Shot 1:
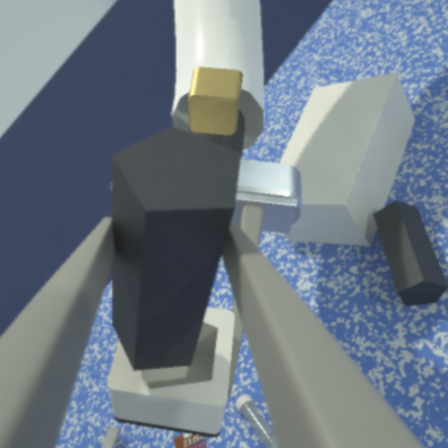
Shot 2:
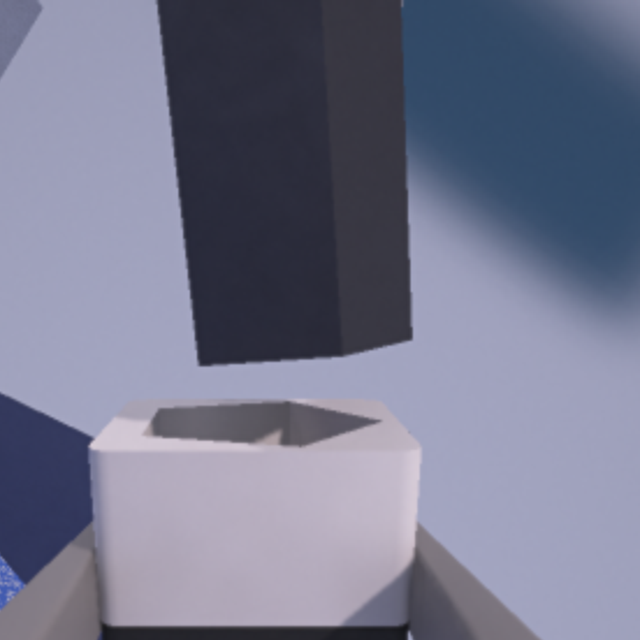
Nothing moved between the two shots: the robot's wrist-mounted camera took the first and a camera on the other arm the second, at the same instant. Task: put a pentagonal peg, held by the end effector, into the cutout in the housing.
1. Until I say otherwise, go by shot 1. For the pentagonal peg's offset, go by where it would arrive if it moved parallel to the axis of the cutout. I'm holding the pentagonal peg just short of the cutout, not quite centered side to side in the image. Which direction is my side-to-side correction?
Rightward.
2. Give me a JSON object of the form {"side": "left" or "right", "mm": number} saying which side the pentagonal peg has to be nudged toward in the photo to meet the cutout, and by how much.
{"side": "right", "mm": 6.7}
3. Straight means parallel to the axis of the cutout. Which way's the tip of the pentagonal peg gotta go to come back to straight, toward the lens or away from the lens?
Toward
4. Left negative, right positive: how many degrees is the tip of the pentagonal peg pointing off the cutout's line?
-5°
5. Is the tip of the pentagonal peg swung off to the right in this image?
No.
